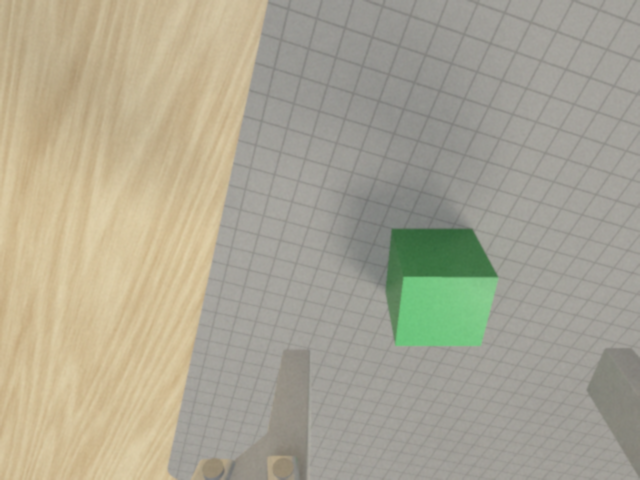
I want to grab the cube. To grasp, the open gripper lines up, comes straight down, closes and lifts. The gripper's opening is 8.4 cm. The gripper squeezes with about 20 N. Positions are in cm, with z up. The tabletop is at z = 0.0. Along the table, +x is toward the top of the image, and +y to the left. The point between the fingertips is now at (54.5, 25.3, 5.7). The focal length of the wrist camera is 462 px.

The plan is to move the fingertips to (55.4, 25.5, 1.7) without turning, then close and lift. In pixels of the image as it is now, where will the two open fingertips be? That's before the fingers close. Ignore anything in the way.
(309, 268) and (542, 266)

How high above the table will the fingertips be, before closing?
1.7 cm

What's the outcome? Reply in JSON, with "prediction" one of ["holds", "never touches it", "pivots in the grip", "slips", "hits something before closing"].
{"prediction": "holds"}

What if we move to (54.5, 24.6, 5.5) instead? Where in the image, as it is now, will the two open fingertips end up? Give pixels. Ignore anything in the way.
(337, 365) and (616, 363)

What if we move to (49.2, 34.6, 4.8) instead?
(65, 451) and (289, 450)

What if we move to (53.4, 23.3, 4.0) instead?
(370, 354) and (617, 352)
